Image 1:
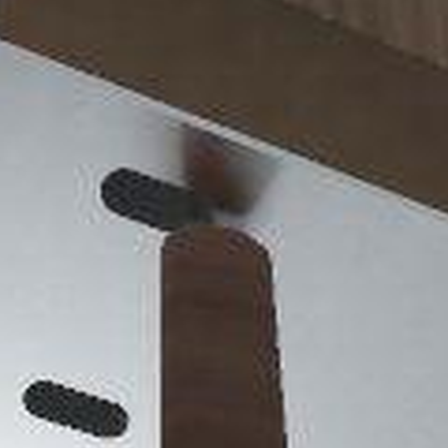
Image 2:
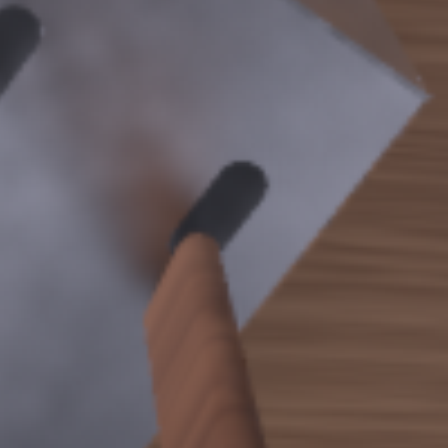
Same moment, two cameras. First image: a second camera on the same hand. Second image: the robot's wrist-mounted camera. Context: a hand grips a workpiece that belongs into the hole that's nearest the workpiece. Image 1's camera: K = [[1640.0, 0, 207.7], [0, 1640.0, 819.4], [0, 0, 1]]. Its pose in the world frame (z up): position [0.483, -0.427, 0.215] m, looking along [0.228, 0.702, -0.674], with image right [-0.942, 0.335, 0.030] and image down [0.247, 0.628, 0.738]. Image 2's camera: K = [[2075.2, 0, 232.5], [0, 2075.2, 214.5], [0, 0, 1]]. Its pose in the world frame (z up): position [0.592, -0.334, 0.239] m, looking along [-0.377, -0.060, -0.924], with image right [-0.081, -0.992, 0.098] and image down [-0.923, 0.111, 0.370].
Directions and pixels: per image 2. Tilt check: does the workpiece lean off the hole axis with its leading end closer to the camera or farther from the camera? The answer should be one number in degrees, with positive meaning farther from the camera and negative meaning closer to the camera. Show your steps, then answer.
Leading end at [178, 271]
30 mm back along its center line: [202, 401]
If it were straight, that would be at [203, 405]
The difference has a component of 3.8 px closer to the camera
At about 10.09 px/mm, that's 3.8 / 10.09 = 0.4 mm
Its rear end leans asin(0.4 / 30) = 1° that way, so its leading end points farther from the camera
Answer: 1
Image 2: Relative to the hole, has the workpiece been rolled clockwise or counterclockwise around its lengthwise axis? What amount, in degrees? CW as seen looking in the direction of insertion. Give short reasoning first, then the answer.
Across its leading end, its midline runs from [167, 266] to [189, 276]
Matched to the hole, that would run from [168, 265] to [188, 278]
So it's rolled about 11° counterclockwise
Answer: Counterclockwise, 11 degrees
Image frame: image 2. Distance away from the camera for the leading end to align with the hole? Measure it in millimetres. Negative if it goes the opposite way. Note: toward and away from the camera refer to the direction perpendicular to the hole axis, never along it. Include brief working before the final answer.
Image 2: leading end at [178, 271], hole at [218, 215]
Image 1: leading end at [215, 236], hole at [159, 205]
Let g be the gap along the axis, d the offset away from image 2's camera, and s the offset to the right in image 2
s ≈ -5.2 mm
In image 2 it looks 4.6 mm out along the axis: 0.38 g + 0.92 d + 0.03 s = 4.6
In image 1 it looks 3.3 mm out along the axis: 0.45 g - 0.39 d - 0.8 s = 3.3
Solving: g = 1.9 mm, d = 4.4 mm
Answer: -4.4
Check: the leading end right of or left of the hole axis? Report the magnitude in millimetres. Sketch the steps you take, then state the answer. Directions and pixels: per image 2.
Leading end at [178, 271], hole at [218, 215]
Gap along the axis ≈ 1.9 mm
Pushed straight in, it lands at [177, 264]
Its miss has a component of 50.4 px left
Scale that way ≈ 9.78 px/mm
Offset = 50.4 / 9.78 = 5.2 mm
Answer: Left, 5.2 mm
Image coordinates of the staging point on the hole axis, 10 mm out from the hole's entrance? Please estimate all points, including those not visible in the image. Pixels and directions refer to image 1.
[160, 251]
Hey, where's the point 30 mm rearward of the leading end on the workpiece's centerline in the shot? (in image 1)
[222, 391]
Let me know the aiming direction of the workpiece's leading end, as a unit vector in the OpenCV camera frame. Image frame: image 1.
[-0.02, -0.74, 0.67]
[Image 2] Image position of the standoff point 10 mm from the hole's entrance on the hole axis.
[227, 253]
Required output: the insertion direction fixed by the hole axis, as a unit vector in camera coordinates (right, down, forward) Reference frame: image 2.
[-0.10, -0.37, 0.92]
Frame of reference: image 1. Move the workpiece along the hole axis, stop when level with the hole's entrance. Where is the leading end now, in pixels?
[215, 227]
